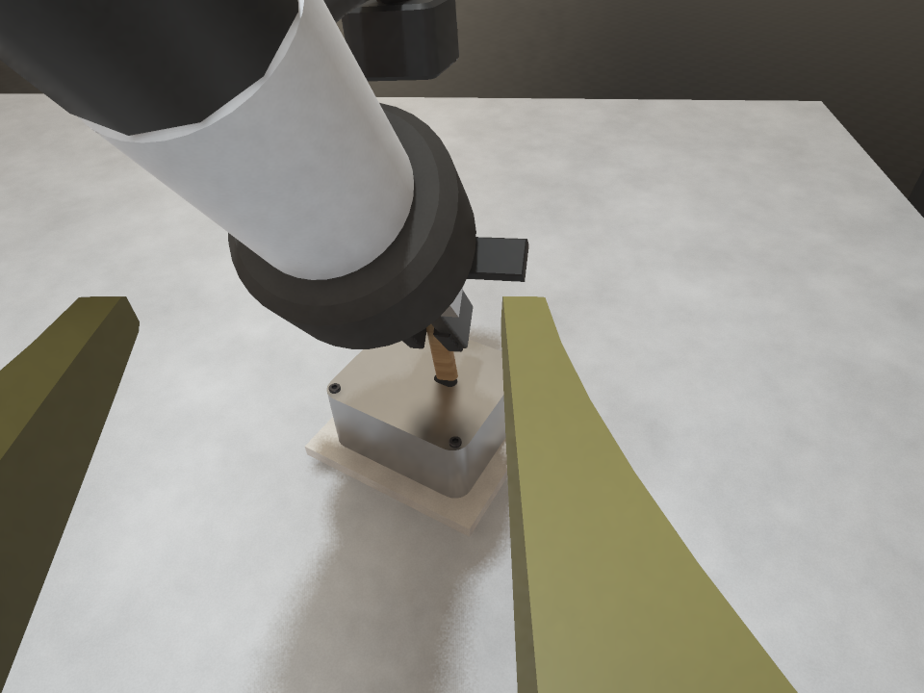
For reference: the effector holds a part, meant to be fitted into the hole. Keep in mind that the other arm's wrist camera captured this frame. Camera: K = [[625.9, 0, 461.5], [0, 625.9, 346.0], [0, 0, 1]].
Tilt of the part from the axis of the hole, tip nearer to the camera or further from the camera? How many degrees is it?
2° further

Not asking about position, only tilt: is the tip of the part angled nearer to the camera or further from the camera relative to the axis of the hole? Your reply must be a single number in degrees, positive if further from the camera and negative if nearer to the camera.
2

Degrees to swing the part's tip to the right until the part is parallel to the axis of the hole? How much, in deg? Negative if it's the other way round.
-6

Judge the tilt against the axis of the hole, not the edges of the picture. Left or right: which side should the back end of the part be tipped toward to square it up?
Right

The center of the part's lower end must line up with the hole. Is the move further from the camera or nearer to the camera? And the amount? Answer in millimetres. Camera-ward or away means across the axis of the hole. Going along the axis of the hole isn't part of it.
1 mm nearer

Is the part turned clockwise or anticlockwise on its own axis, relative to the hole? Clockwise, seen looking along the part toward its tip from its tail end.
Anticlockwise

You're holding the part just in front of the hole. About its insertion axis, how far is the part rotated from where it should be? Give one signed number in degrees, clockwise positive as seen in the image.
-17°

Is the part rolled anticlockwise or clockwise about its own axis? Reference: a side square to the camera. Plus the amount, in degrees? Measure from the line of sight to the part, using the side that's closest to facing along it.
22° clockwise
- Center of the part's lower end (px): (447, 376)
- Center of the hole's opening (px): (445, 379)
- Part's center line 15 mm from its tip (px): (443, 356)
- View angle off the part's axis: 43°
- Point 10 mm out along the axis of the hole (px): (444, 365)
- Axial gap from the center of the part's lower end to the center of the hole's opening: 2 mm
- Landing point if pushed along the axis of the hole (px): (447, 378)
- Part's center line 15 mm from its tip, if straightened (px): (446, 354)
